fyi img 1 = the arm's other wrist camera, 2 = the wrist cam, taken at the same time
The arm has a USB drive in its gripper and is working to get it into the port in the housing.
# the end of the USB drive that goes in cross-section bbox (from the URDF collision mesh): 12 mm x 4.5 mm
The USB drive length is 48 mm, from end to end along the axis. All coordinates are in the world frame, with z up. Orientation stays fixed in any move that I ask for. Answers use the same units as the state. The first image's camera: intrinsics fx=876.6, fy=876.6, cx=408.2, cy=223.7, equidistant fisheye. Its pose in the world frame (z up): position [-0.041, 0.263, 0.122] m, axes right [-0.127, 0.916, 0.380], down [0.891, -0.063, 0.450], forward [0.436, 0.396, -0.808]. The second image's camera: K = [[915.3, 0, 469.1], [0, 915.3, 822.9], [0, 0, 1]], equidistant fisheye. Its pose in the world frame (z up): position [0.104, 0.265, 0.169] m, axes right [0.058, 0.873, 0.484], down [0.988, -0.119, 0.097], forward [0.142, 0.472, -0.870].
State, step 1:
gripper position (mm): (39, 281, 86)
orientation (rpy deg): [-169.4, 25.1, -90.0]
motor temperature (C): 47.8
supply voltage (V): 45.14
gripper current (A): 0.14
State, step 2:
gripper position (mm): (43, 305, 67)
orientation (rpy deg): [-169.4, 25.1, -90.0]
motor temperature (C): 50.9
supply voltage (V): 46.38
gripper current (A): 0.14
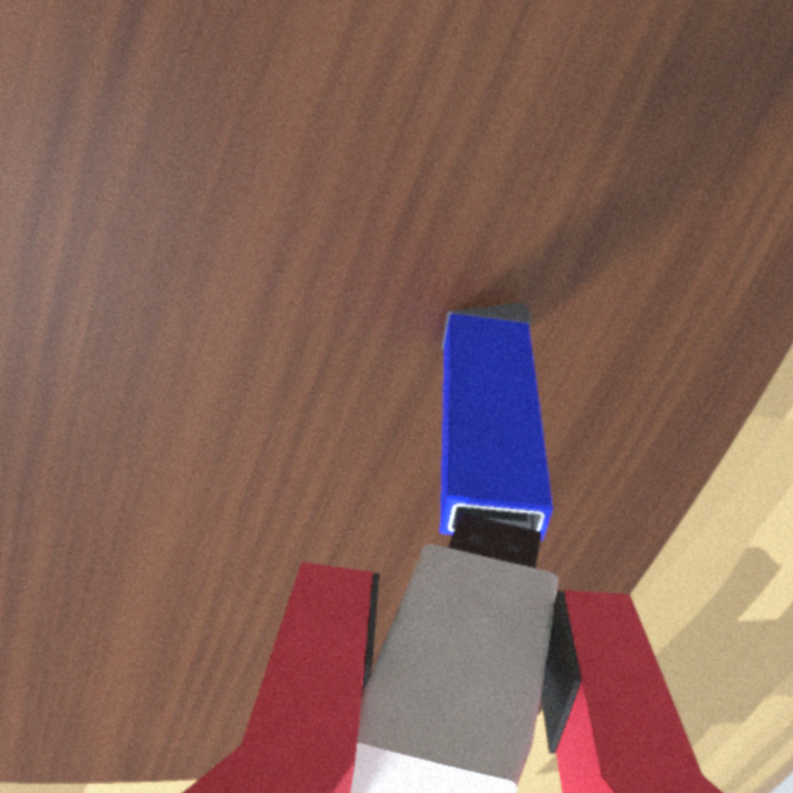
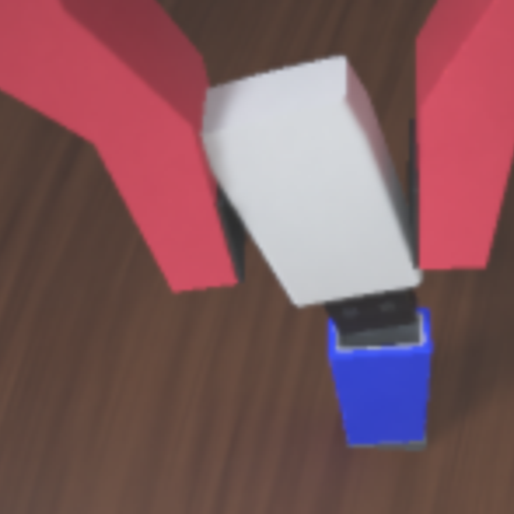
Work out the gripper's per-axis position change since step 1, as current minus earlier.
(4, 24, -19)
